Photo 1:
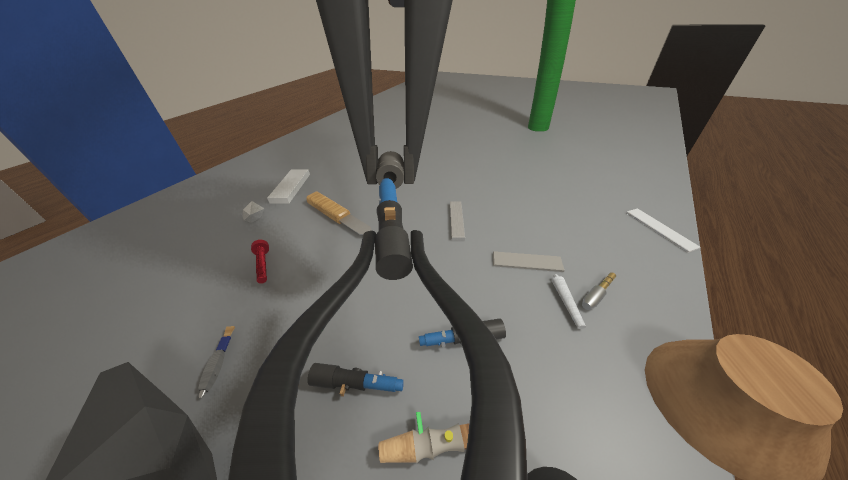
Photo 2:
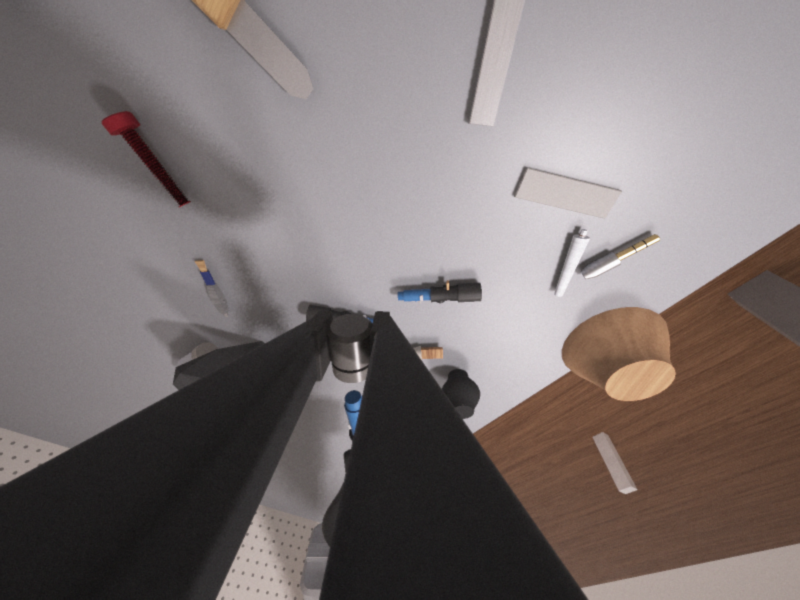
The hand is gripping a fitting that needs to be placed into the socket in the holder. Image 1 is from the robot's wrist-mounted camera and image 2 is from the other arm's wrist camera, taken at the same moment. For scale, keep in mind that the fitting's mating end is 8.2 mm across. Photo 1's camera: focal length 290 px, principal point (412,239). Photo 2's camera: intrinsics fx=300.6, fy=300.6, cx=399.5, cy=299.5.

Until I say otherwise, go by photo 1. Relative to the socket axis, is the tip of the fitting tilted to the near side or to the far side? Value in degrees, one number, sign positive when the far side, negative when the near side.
-3
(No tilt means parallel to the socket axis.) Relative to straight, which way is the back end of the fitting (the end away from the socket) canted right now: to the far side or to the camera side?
Far side
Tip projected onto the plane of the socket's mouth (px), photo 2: (350,373)
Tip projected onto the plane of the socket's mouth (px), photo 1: (387,172)
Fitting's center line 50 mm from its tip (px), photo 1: (391,235)
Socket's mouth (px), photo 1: (390,177)
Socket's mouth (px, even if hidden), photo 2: (354,367)
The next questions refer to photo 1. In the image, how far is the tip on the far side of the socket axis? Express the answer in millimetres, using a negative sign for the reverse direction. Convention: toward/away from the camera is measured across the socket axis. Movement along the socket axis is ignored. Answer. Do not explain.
-3
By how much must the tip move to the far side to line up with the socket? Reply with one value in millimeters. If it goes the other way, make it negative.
3
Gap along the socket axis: 16 mm
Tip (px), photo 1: (386,183)
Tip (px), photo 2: (352,396)
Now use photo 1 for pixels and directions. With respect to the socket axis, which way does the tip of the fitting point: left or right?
Left
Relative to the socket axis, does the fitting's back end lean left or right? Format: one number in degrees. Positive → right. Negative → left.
5
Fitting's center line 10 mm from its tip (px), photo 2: (356,409)
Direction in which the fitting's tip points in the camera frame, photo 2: [-0.08, -0.81, -0.59]
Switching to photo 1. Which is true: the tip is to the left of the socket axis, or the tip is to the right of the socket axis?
Left
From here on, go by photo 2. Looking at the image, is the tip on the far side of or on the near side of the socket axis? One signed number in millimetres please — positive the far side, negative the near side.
-3
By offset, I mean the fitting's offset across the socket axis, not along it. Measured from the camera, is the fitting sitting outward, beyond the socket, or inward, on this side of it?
Inward
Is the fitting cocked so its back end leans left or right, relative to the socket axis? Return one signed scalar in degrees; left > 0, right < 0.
-5
